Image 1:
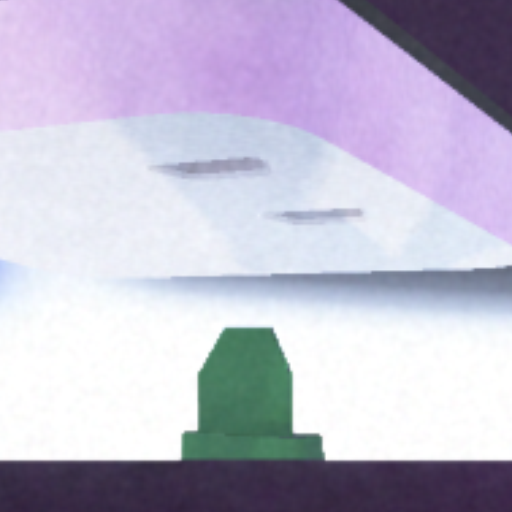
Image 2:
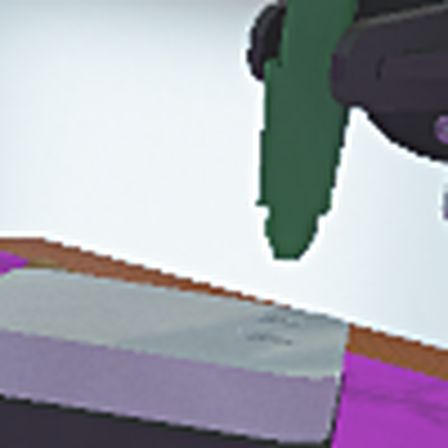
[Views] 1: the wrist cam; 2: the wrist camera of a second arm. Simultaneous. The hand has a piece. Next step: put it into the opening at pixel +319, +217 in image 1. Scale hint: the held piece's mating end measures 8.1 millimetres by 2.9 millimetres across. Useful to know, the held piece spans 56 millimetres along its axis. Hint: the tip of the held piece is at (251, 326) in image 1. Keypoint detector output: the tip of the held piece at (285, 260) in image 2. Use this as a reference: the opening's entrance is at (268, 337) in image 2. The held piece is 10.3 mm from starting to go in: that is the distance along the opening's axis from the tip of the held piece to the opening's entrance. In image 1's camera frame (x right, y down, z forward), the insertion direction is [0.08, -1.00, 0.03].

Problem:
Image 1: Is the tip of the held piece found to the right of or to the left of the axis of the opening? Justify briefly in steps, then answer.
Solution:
Tip at (251, 326), opening at (319, 217)
Gap along the axis ≈ 10.3 mm
Pushed straight in, it lands at (262, 190)
Its miss has a component of 58.6 px left
Scale that way ≈ 12.84 px/mm
Offset = 58.6 / 12.84 = 4.6 mm
Answer: Left
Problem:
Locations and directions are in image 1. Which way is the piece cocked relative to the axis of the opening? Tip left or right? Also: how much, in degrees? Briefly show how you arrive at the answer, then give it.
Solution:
Tip at (251, 326)
10 mm back along its center line: (251, 459)
If it were straight, that would be at (241, 459)
The difference has a component of 10.2 px right
At about 13.35 px/mm, that's 10.2 / 13.35 = 0.8 mm
Its tail end leans asin(0.8 / 10) = 5° that way, so its tip points left
Answer: 5 degrees left
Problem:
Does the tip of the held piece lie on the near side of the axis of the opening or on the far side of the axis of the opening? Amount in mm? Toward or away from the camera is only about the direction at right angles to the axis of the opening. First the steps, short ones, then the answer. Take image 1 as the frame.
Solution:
Image 1: tip at (251, 326), opening at (319, 217)
Image 2: tip at (285, 260), opening at (268, 337)
Let g be the gap along the axis, d the offset away from image 1's camera, and s the offset to the right in image 1
s ≈ -4.6 mm
In image 1 it looks 8.3 mm out along the axis: 0.98 g + 0.21 d = 8.3
In image 2 it looks 0.8 mm across the axis (right is positive): -0.57 d + 0.82 s = 0.8
Solving: g = 10.2 mm, d = -8.0 mm
Answer: 8.0 mm to the near side
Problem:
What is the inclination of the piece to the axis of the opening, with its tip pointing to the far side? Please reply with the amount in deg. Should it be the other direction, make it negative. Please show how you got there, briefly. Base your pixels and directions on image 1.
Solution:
If it were straight, the piece would be seen about 83° from end-on
It's seen about 90° from end-on
Its tail end leans 90 - 83 = 7° to the far side, so its tip points to the near side
Answer: -7
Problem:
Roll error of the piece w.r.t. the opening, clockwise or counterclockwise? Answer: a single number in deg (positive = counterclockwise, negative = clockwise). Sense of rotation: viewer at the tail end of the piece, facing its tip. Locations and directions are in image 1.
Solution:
-2
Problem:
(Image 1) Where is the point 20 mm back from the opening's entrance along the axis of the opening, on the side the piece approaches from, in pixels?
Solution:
(300, 463)
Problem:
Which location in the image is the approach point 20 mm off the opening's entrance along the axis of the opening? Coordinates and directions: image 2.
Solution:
(289, 201)
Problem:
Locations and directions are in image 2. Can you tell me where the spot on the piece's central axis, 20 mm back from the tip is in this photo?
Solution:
(304, 127)
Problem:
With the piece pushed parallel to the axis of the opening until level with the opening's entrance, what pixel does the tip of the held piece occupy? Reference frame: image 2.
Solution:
(275, 326)
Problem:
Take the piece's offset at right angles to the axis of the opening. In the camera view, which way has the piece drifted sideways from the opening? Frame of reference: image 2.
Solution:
To the right
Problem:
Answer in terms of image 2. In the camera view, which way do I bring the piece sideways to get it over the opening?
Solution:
To the left
